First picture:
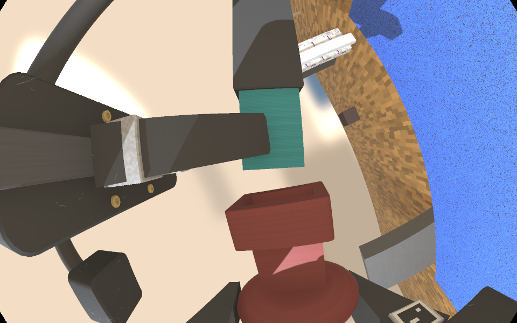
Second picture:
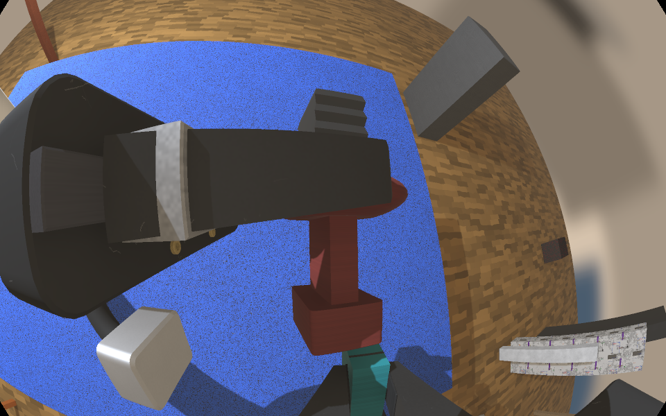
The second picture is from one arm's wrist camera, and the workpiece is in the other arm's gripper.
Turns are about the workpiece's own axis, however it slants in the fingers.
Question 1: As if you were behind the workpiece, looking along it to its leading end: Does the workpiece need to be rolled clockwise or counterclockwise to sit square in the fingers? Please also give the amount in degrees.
12.1 degrees clockwise
